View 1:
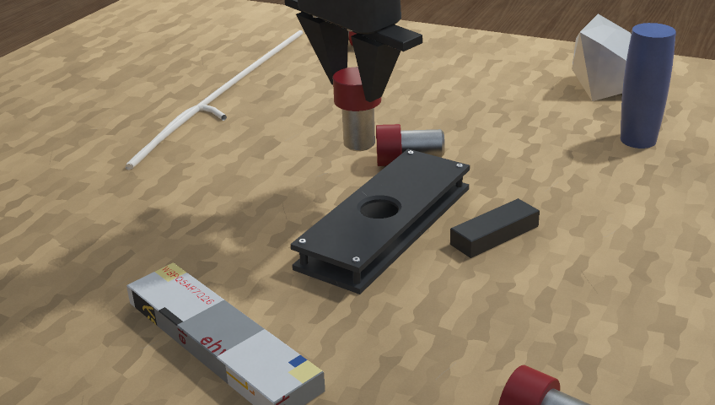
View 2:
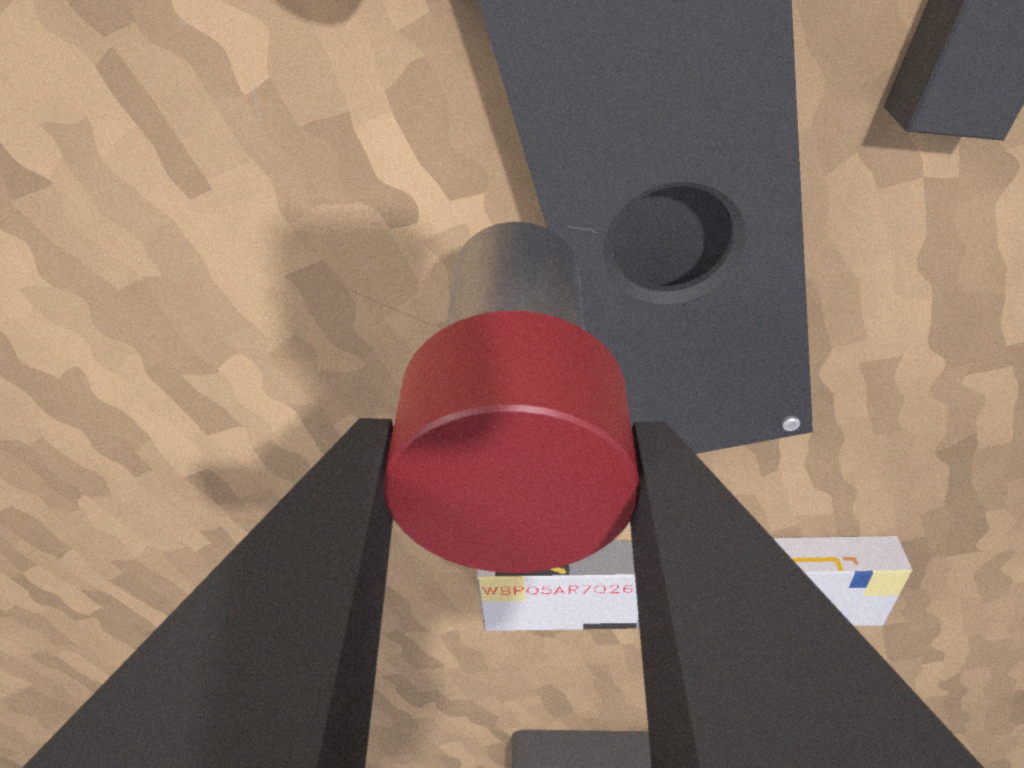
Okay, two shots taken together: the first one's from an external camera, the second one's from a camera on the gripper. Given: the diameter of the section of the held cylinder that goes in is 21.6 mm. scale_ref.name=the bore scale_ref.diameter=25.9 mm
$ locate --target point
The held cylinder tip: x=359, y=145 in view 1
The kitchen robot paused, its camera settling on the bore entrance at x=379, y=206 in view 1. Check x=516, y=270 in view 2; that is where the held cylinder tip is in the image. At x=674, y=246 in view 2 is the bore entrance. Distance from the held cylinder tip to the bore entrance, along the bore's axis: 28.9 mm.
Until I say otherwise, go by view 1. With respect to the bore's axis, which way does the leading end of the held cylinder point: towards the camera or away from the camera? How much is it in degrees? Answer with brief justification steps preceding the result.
If it were straight, the held cylinder would be seen about 63° from end-on
It's seen about 63° from end-on
Its tail end leans 63 - 63 = 0°
Final answer: 0 degrees
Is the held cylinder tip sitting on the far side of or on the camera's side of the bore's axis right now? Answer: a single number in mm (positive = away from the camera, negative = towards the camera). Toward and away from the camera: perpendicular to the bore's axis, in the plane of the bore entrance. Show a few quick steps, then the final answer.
View 1: leading end at x=359, y=145, bore at x=379, y=206
View 2: leading end at x=516, y=270, bore at x=674, y=246
Let g be the gap along the axis, d the offset away from view 1's camera, and s the offset to the right in view 1
s ≈ -12.0 mm
In view 1 it looks 42.1 mm out along the axis: 0.85 g + 0.52 d + 0.01 s = 42.1
In view 2 it looks -4.0 mm out along the axis: 0.55 g - 0.73 d - 0.4 s = -4.0
Solving: g = 29.0 mm, d = 33.9 mm
Final answer: 33.9
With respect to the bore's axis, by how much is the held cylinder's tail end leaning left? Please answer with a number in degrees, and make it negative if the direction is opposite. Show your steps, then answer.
Leading end at x=359, y=145
50 mm back along its center line: x=356, y=77
If it were straight, that would be at x=356, y=77
The difference has a component of 0.1 px left
At about 1.53 px/mm, that's 0.1 / 1.53 = 0.1 mm
Its tail end leans asin(0.1 / 50) = 0° that way
Final answer: 0
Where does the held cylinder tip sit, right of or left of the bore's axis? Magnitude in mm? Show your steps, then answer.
Leading end at x=359, y=145, bore at x=379, y=206
Gap along the axis ≈ 28.9 mm
Pushed straight in, it lands at x=360, y=182
Its miss has a component of 17.6 px left
Scale that way ≈ 1.47 px/mm
Offset = 17.6 / 1.47 = 12.0 mm
Final answer: 12.0 mm left
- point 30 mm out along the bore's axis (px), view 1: x=378, y=167
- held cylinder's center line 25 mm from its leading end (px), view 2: x=514, y=364
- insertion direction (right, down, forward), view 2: [0.01, -0.66, 0.75]
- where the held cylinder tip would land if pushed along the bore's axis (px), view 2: x=517, y=191
